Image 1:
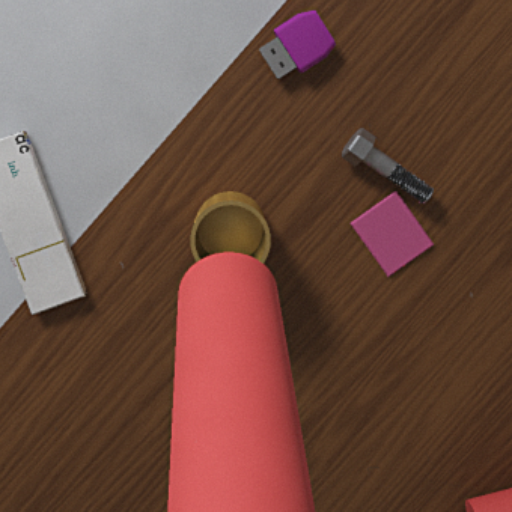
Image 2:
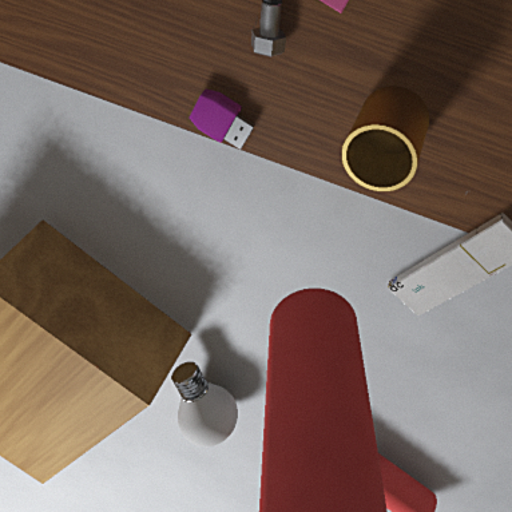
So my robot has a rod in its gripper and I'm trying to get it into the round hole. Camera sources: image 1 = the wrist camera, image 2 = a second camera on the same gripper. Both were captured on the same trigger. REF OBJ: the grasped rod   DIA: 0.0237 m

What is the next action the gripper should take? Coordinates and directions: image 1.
Tilt the rod's back end 2.0 deg left and 20.8 deg toward the top of the picture, pivoting on its tip. Shift the rod 1 mm right and 1 mm toward the bottom of the picture. Then slide it straight in.

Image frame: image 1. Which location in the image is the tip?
(228, 295)

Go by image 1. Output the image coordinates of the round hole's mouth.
(230, 240)

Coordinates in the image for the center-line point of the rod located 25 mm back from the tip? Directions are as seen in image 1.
(232, 364)

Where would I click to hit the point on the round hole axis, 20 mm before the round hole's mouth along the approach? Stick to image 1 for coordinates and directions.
(230, 250)

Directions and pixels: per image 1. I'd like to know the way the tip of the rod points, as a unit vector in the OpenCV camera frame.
[-0.05, -0.40, 0.92]

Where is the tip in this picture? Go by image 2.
(313, 325)

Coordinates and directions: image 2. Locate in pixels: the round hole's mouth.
(378, 159)

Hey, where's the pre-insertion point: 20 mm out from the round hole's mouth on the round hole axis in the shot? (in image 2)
(367, 187)

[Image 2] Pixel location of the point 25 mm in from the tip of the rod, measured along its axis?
(316, 387)

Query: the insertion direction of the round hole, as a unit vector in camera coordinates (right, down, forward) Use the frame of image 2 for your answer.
[0.25, -0.55, 0.80]

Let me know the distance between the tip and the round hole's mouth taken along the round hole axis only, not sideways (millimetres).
88

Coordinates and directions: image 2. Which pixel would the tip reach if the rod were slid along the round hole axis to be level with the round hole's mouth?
(377, 161)

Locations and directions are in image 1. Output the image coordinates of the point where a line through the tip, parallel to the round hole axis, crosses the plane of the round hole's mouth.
(228, 237)

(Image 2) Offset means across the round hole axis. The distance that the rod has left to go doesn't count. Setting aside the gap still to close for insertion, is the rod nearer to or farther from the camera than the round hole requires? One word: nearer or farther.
farther

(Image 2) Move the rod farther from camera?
No
